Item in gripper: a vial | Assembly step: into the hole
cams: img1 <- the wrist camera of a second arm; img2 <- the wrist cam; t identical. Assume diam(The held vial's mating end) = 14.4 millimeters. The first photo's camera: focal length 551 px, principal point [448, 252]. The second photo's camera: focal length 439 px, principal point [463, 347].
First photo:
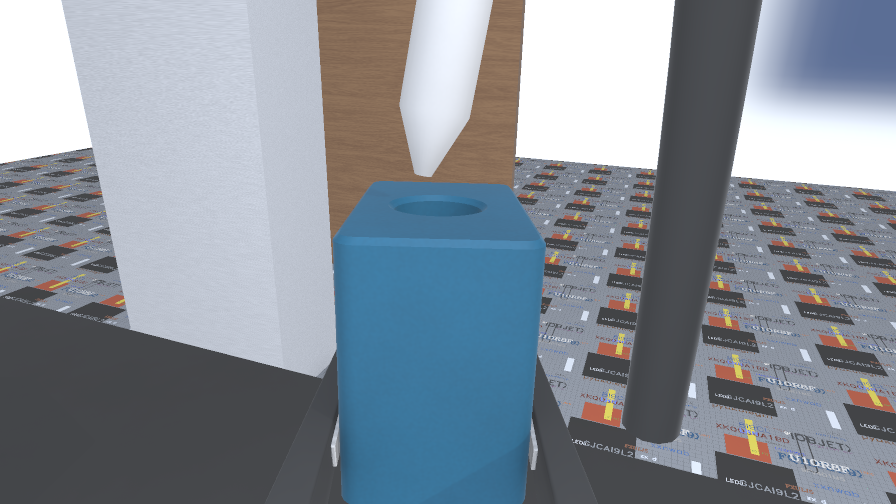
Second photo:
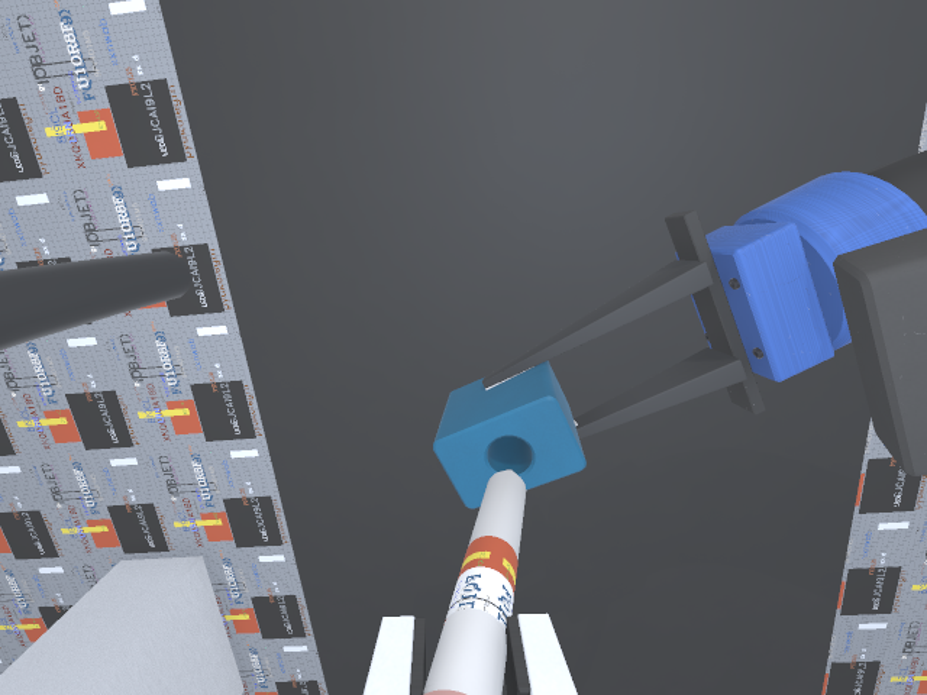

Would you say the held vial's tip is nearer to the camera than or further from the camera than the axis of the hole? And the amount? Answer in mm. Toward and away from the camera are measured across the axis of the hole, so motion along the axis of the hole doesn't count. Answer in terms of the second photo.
further, 3.6 mm
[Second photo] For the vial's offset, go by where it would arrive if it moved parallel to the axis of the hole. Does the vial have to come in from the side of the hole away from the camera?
Yes
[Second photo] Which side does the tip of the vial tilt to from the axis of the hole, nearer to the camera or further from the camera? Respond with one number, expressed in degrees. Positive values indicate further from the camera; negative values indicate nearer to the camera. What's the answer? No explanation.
8
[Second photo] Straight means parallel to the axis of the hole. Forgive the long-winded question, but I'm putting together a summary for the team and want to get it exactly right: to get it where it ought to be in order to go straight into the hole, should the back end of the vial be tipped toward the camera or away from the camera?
Away
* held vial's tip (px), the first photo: [423, 174]
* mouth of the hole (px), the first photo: [438, 204]
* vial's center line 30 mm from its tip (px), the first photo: [450, 22]
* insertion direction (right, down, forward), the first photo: [-0.03, 0.96, 0.29]
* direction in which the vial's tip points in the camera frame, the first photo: [-0.19, 0.95, 0.26]
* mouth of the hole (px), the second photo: [509, 457]
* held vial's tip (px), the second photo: [509, 473]
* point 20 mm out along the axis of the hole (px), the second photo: [509, 487]
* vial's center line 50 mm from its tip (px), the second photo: [493, 551]
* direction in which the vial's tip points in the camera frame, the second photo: [0.20, -0.17, 0.97]
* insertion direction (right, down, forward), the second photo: [0.10, -0.30, 0.95]
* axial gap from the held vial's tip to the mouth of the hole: 5.9 mm
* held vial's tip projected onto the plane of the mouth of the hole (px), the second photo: [509, 465]
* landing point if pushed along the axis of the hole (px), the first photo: [422, 202]
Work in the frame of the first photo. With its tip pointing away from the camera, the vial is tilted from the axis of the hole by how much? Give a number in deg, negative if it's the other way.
-1
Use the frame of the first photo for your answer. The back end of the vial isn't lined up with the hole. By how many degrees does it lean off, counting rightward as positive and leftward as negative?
+9°
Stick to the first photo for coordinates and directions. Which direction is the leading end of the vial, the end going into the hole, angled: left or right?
left
